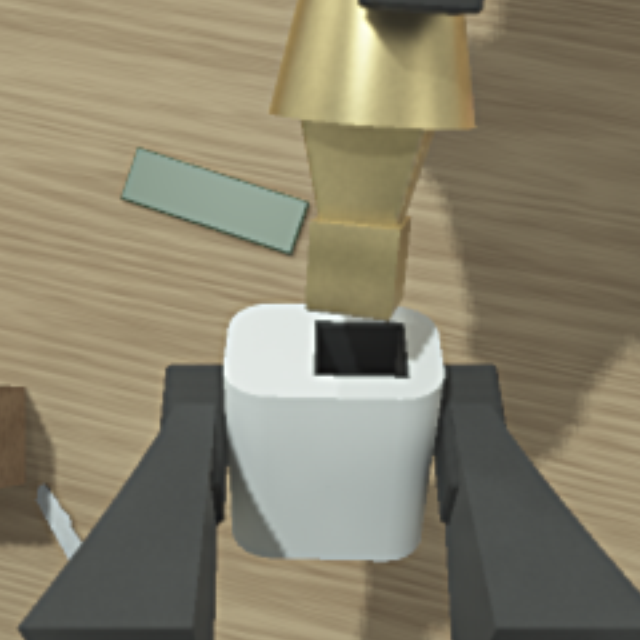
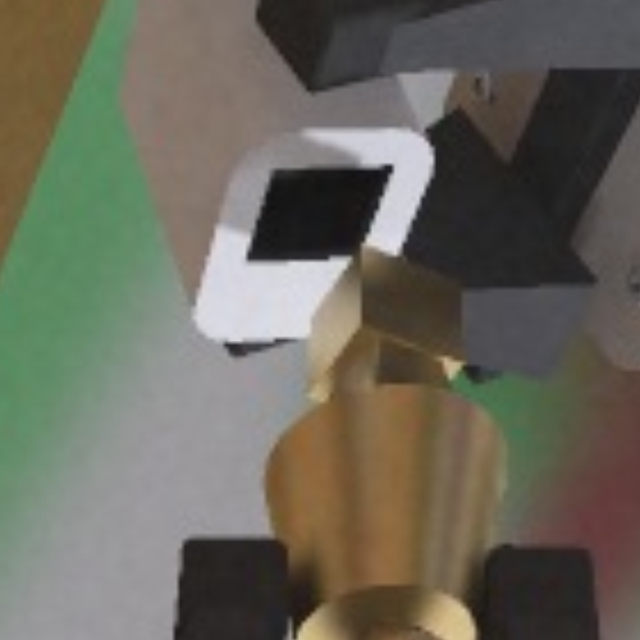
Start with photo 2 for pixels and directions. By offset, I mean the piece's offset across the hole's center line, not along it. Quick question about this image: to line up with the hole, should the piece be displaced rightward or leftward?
It should be displaced leftward.

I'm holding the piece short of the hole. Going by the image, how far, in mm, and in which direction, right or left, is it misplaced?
3 mm, right

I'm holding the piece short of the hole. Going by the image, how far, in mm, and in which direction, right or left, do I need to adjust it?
3 mm, left

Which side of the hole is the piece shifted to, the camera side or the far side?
The far side, 4 mm.

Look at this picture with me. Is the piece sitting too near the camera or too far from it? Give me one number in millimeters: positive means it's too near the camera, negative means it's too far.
-4 mm

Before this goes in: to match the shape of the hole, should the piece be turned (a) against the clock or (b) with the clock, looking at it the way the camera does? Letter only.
a

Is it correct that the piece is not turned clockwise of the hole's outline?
No

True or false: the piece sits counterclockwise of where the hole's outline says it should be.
False.

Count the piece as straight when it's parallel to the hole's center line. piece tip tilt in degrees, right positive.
16

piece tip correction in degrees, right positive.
-16

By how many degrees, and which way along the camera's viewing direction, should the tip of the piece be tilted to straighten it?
13° toward the camera

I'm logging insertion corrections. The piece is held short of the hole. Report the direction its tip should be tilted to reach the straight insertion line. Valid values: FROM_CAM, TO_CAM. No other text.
TO_CAM
